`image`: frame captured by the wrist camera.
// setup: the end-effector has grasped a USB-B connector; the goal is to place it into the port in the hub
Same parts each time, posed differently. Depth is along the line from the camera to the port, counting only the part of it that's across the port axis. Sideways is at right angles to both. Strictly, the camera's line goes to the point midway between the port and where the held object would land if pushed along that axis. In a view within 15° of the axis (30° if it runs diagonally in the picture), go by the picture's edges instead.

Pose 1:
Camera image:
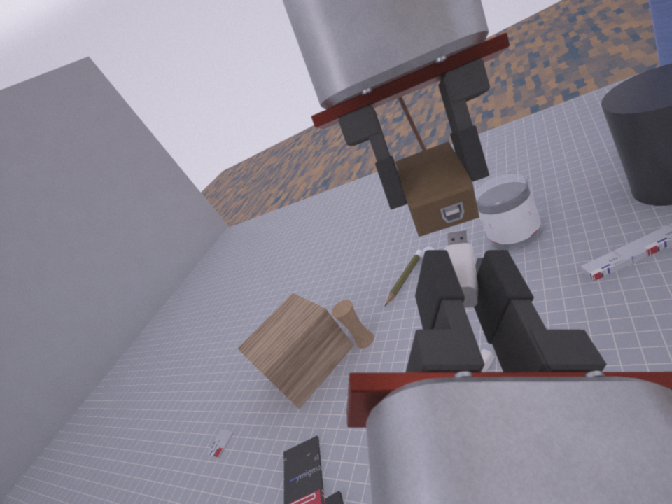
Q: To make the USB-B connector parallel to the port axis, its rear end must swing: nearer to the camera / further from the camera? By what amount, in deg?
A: further, 6 degrees

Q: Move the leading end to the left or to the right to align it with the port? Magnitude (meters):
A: right, 0.0023 m

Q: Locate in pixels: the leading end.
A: (458,237)

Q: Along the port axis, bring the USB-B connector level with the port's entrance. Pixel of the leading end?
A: (448,214)

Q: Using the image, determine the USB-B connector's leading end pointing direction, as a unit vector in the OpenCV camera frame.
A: [0.20, -0.63, 0.75]

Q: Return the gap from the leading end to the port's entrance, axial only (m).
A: 0.0184 m

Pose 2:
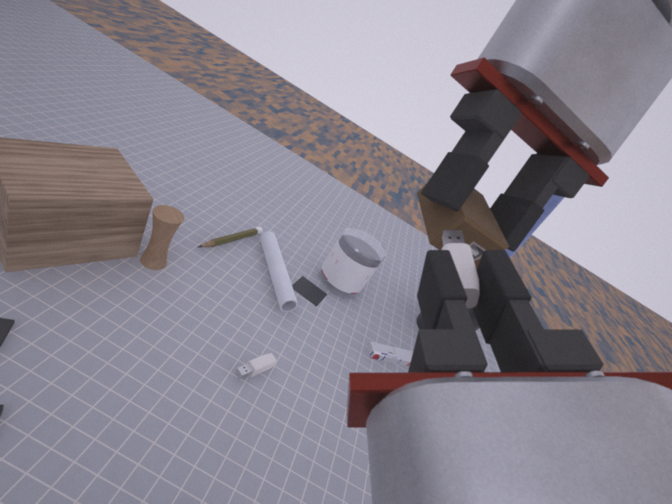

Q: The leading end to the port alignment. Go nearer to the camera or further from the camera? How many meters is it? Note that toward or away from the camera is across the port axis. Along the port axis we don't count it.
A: further, 0.0164 m

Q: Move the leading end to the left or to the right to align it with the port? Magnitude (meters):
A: right, 0.0065 m

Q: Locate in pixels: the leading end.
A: (451,236)

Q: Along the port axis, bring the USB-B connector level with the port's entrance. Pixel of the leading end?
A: (450,232)

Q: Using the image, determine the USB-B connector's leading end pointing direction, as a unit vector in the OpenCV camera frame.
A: [0.11, -0.66, 0.75]

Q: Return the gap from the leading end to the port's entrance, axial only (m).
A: 0.0028 m
